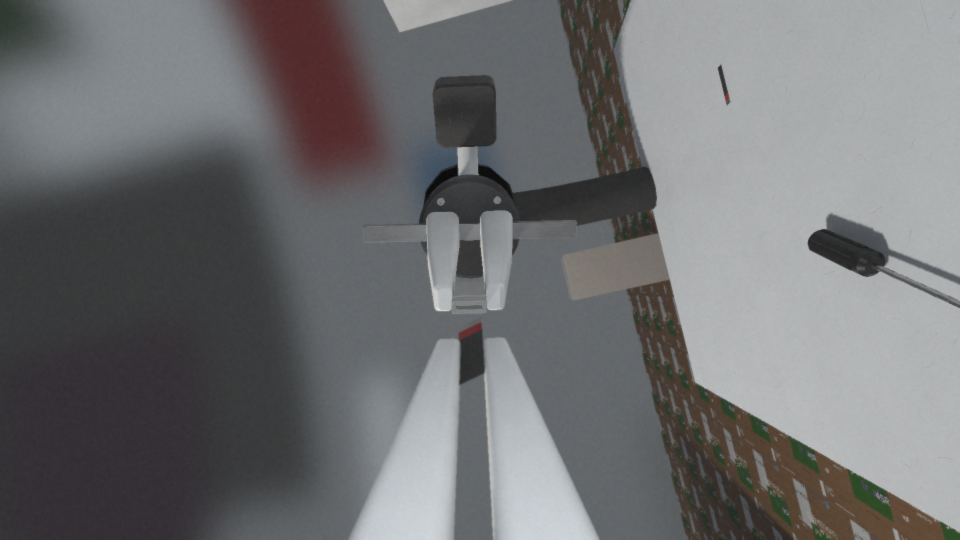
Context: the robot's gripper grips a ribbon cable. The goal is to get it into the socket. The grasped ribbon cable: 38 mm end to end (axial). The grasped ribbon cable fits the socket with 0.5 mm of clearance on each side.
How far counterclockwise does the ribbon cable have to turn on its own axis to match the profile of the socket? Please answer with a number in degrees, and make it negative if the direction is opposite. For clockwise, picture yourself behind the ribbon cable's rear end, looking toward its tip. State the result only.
-26.2
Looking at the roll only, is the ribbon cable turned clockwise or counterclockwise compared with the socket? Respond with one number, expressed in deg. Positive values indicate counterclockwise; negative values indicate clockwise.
26.2
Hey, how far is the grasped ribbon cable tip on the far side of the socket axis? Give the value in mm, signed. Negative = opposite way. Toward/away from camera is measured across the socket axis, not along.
1.3
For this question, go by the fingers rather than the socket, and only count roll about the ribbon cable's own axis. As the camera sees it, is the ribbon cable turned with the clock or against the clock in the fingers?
against
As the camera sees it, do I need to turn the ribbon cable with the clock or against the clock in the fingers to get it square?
with
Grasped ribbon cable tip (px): (470, 323)
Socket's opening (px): (469, 307)
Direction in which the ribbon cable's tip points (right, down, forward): [-0.02, -0.28, 0.96]
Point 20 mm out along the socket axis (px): (469, 329)
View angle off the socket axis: 20.8 degrees
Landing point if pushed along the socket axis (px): (470, 311)
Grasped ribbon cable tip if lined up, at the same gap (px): (469, 319)
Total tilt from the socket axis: 0.6 degrees
